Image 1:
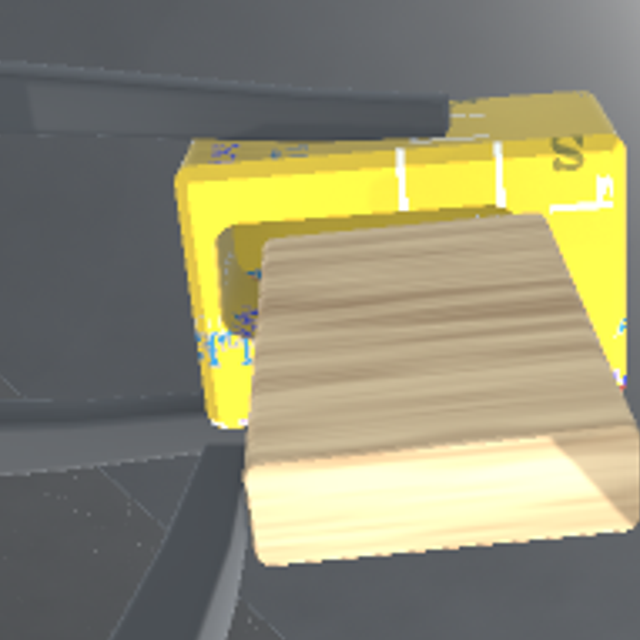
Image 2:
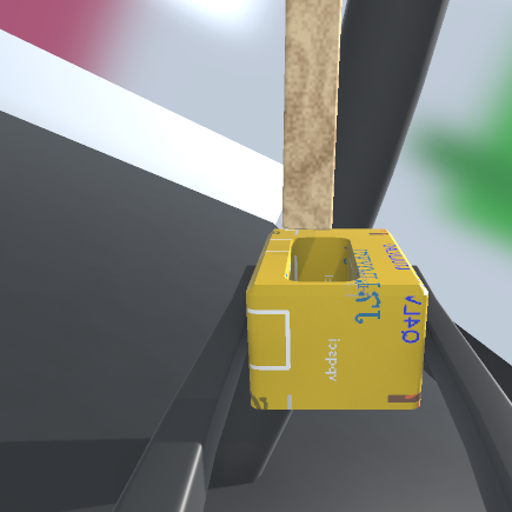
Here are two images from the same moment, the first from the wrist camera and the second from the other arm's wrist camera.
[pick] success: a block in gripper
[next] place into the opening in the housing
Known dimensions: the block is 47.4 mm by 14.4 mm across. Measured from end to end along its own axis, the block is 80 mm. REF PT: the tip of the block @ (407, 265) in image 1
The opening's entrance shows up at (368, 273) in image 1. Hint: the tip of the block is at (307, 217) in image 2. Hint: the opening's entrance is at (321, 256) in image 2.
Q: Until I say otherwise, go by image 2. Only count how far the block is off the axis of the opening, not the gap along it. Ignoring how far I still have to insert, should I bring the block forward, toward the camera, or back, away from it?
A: I should bring it forward.
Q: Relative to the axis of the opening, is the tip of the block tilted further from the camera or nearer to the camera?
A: Nearer
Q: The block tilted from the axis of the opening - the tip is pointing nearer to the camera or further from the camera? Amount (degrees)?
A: Nearer, 2°
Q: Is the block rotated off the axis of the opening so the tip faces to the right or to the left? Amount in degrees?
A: Left, 2°
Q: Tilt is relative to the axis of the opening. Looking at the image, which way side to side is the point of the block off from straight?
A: Left
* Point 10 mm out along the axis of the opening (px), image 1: (368, 292)
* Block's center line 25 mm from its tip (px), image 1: (416, 322)
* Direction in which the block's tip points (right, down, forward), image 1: [-0.04, -0.48, 0.88]
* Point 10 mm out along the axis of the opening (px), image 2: (321, 225)
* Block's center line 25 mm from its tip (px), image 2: (309, 138)
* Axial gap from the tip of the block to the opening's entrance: 1.13 cm
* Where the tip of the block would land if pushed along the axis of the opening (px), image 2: (307, 250)
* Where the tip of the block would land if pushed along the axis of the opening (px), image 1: (406, 245)
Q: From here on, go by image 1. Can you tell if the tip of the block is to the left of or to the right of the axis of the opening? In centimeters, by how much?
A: Right, 0.67 cm
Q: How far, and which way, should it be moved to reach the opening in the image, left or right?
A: 6.7 mm left
